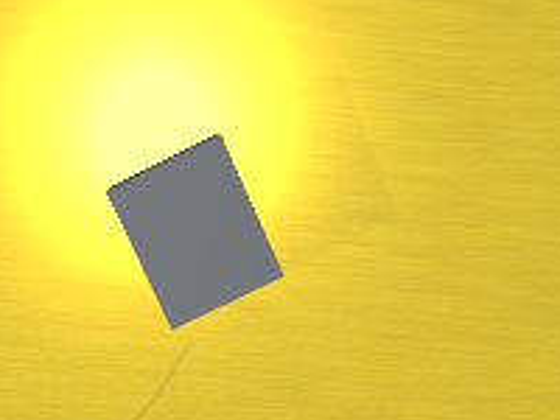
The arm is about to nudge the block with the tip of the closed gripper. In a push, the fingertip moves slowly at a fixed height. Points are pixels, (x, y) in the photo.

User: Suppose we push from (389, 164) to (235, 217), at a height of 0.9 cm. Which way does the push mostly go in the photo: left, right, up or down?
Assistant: left

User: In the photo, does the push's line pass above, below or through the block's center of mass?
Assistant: Through it

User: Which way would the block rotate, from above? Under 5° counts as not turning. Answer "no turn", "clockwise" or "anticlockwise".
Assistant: no turn
